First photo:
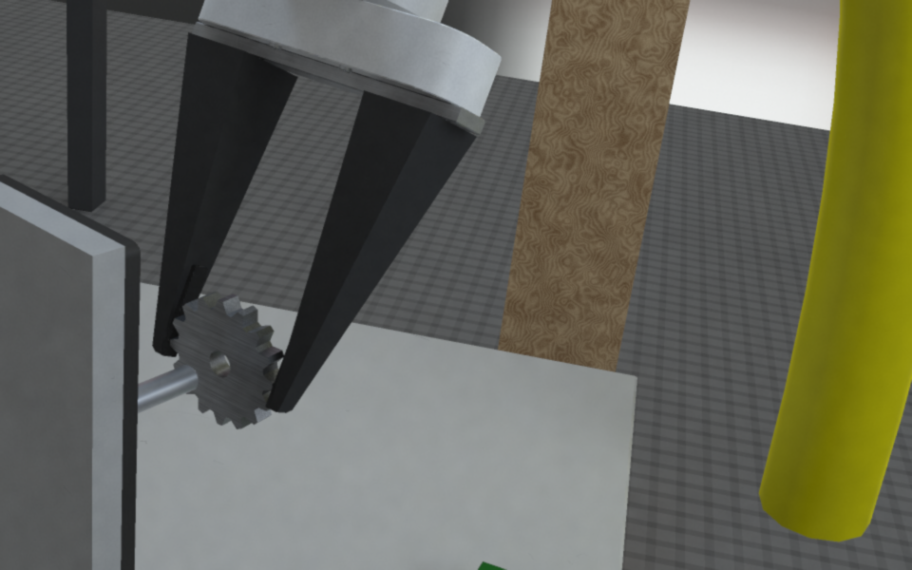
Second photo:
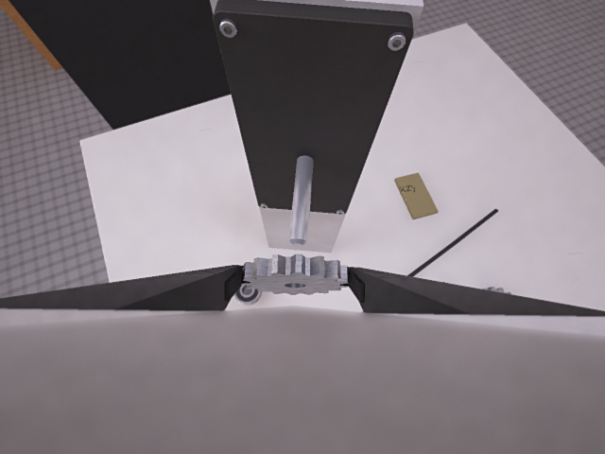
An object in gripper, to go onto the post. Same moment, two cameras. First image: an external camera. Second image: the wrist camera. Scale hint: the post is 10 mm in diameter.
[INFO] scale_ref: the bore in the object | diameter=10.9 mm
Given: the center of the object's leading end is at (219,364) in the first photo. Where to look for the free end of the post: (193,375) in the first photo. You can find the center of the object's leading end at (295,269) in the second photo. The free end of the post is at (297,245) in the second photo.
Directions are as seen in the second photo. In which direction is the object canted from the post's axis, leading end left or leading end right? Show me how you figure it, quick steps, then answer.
Leading end at (295,269)
10 mm back along its center line: (295,289)
If it were straight, that would be at (293,289)
The difference has a component of 1.4 px right
At about 2.0 px/mm, that's 1.4 / 2.0 = 0.7 mm
Its rear end leans asin(0.7 / 10) = 4° that way, so its leading end points left
So: Left
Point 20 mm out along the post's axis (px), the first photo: (232,359)
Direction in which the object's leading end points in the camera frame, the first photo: [-0.56, 0.29, -0.78]
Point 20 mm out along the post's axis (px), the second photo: (294,282)
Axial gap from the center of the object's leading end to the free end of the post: 13.3 mm
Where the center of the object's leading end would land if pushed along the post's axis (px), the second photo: (297,245)
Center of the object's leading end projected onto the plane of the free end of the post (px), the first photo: (193,375)

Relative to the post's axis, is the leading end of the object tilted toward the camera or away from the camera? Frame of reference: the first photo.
Toward

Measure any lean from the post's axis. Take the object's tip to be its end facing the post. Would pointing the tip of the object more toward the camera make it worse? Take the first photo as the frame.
Yes
